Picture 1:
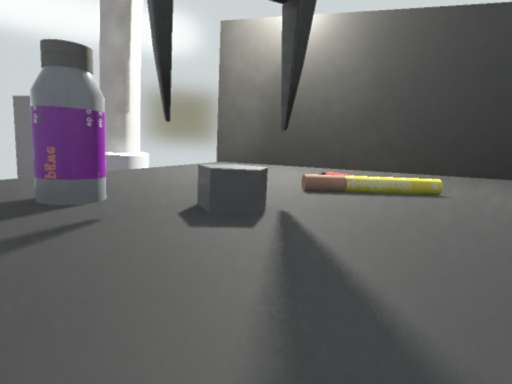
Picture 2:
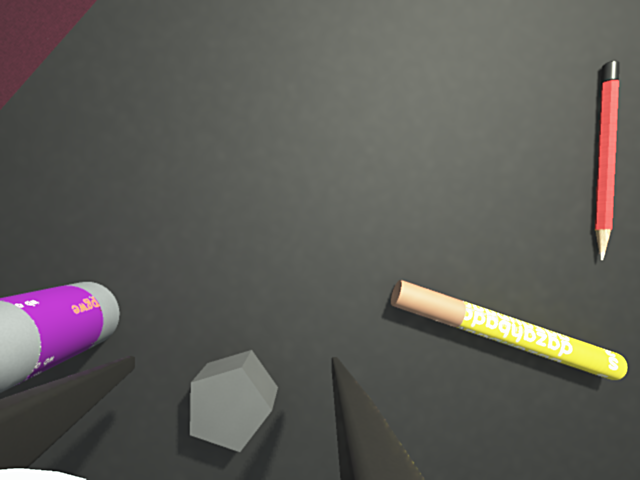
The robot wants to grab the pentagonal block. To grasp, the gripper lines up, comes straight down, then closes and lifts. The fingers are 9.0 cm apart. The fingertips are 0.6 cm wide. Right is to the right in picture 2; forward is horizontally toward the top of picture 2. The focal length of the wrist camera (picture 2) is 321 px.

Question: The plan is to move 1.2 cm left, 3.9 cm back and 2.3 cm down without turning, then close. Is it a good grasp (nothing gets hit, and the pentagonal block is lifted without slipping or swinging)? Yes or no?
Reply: No
